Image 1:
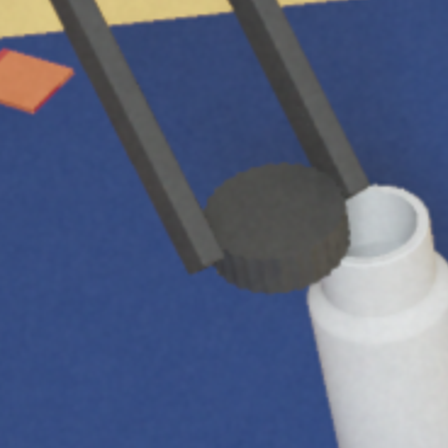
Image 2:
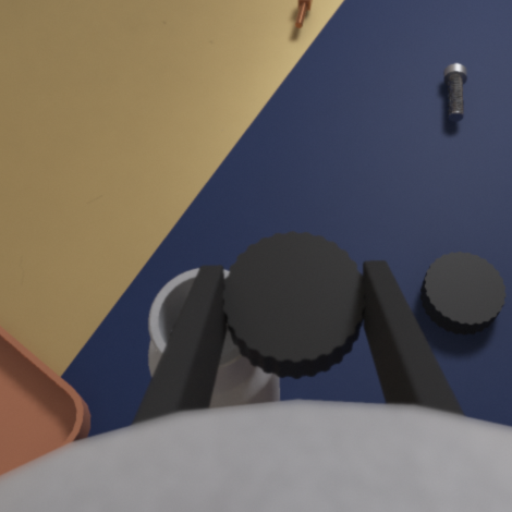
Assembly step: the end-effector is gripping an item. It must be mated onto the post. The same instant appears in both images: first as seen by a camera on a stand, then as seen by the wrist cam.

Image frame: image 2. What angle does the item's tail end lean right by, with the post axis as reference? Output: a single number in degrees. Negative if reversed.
-1
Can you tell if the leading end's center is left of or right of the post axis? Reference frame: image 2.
Right
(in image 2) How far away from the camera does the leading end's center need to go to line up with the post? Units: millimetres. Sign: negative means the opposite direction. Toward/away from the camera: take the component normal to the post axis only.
5
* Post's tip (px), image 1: (369, 224)
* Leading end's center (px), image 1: (280, 244)
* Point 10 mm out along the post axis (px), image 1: (364, 194)
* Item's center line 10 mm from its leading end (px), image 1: (274, 214)
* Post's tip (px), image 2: (204, 316)
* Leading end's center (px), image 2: (294, 312)
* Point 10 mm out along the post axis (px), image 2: (200, 300)
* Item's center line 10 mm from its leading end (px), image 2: (294, 295)
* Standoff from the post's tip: 6 mm
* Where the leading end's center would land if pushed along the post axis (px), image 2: (294, 321)
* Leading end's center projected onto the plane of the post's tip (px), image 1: (284, 261)
